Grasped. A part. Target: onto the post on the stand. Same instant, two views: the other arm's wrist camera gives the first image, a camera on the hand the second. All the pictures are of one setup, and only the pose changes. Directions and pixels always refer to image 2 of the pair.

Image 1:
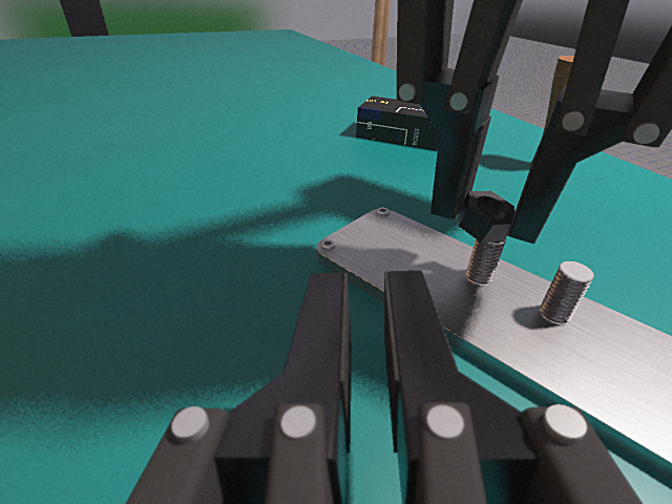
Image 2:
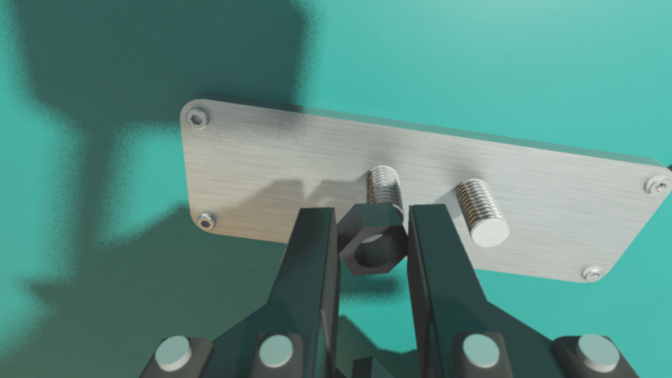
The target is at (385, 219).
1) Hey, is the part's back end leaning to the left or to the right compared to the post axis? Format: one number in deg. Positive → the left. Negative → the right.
-14
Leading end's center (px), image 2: (367, 227)
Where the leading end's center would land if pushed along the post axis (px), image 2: (367, 221)
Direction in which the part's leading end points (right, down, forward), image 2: [-0.21, -0.59, 0.78]

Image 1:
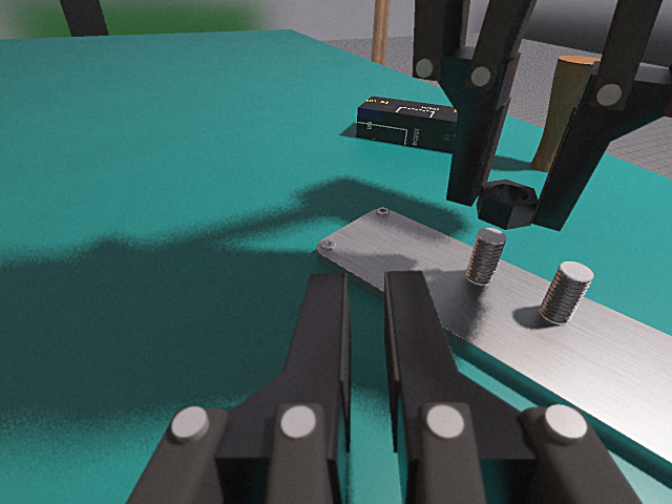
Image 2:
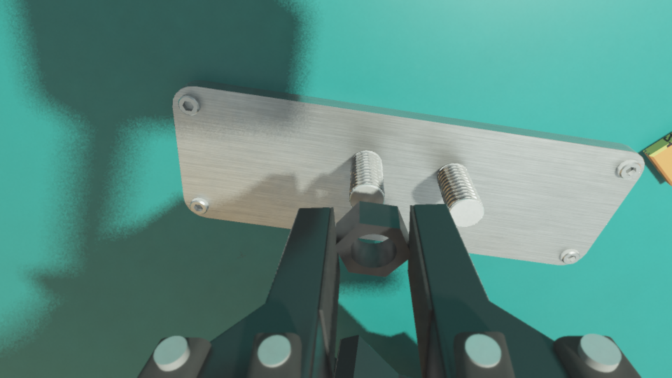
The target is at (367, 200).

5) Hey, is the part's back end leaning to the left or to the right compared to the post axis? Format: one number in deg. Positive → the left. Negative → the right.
0
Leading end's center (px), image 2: (372, 227)
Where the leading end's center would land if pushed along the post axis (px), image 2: (371, 205)
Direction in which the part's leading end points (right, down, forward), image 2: [0.04, -0.57, 0.82]

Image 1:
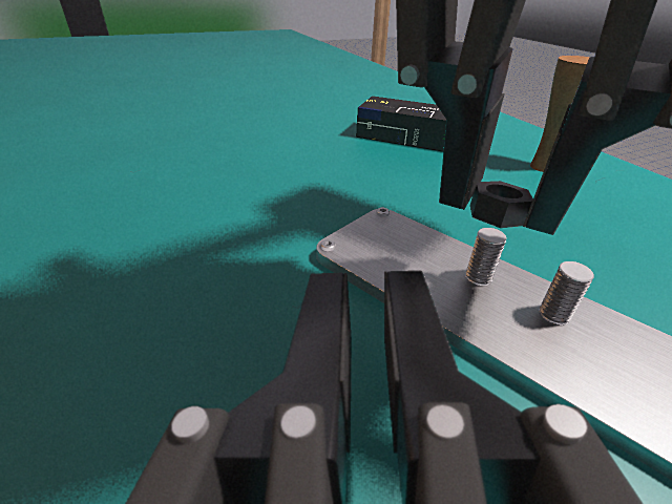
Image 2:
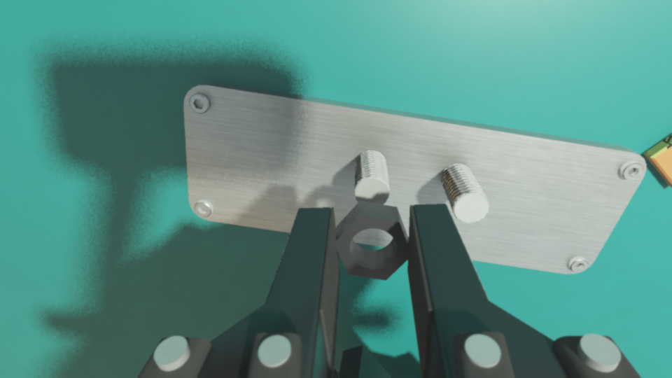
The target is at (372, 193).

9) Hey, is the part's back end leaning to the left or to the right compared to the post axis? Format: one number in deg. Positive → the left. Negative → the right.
0
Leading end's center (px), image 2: (372, 231)
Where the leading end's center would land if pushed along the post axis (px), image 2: (371, 210)
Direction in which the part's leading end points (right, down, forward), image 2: [0.06, -0.37, 0.93]

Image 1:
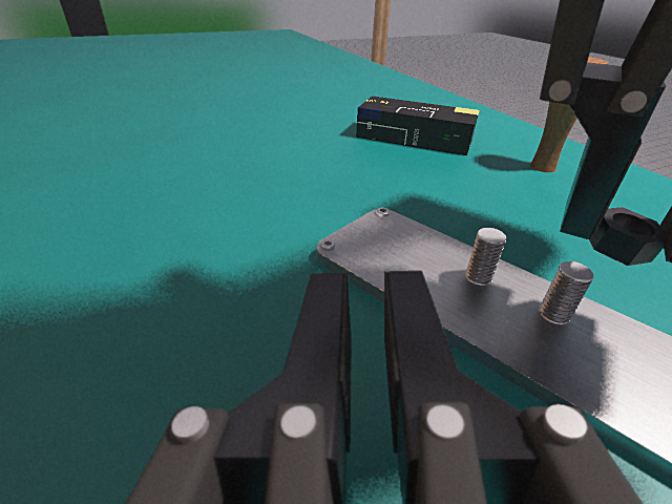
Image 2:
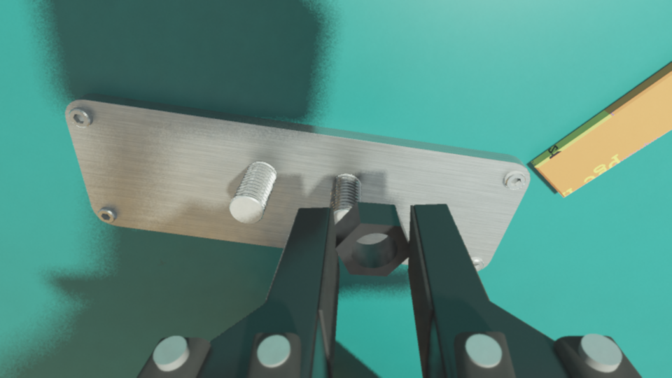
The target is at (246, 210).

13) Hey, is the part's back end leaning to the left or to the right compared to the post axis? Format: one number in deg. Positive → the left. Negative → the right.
-6
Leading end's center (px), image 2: (370, 228)
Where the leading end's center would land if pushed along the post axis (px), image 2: (369, 207)
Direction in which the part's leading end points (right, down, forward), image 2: [-0.06, -0.55, 0.83]

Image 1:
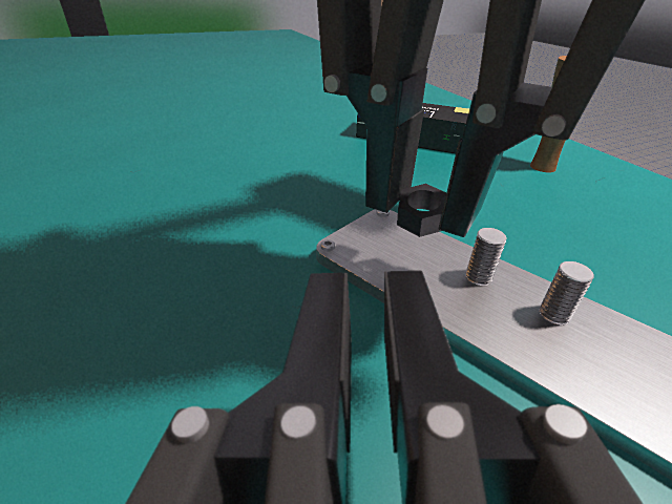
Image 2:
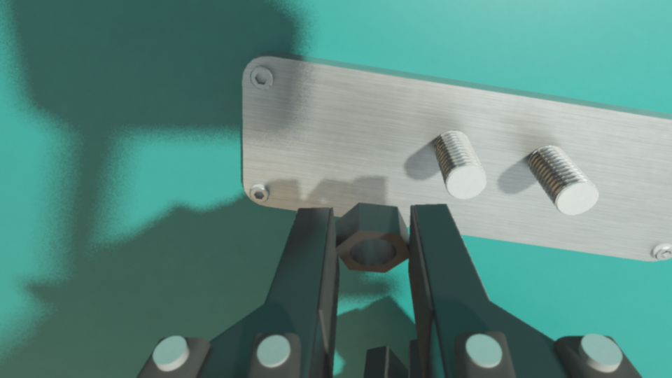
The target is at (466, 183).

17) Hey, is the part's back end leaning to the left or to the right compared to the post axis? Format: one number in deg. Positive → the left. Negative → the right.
1
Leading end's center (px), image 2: (371, 224)
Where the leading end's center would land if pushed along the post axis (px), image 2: (371, 216)
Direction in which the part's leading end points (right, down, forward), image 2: [0.02, -0.70, 0.71]
